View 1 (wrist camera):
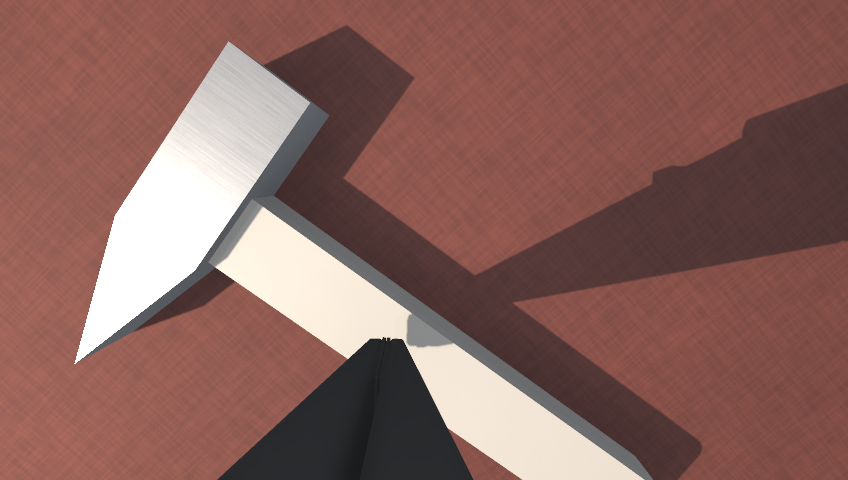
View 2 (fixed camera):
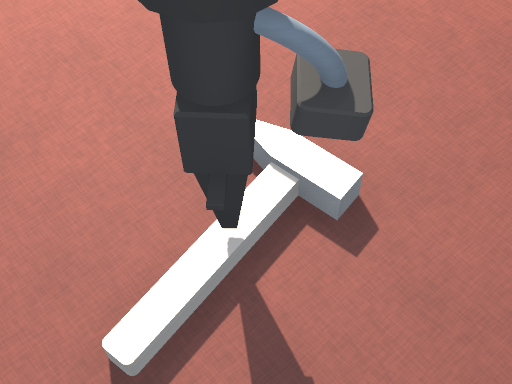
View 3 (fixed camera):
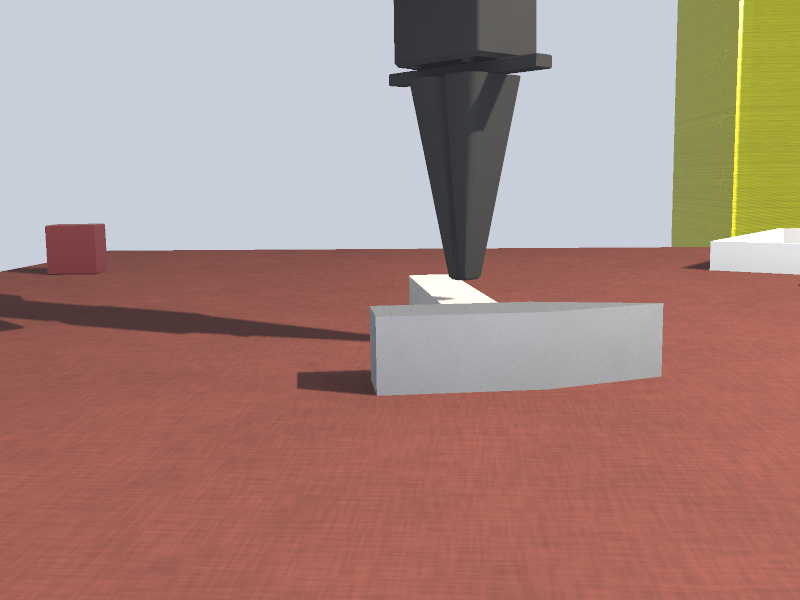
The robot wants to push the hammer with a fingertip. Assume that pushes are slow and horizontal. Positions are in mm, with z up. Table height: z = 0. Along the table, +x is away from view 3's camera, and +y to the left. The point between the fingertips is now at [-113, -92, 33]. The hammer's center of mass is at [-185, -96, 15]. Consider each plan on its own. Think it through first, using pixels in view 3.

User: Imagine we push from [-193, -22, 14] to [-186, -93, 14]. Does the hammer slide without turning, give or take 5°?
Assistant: Center of mass: [487, 341]
Path: [306, 349] to [481, 344]
Looking along the push, its line passes 1 mm right of the center of mass.
That leaves almost no lever to turn it.
Answer: Yes

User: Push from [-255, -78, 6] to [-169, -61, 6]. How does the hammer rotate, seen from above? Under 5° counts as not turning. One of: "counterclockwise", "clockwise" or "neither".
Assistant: Center of mass: [487, 341]
Path: [454, 403] to [403, 355]
Looking along the push, its line passes 31 mm left of the center of mass.
Pushing on the left turns it clockwise.
Answer: clockwise
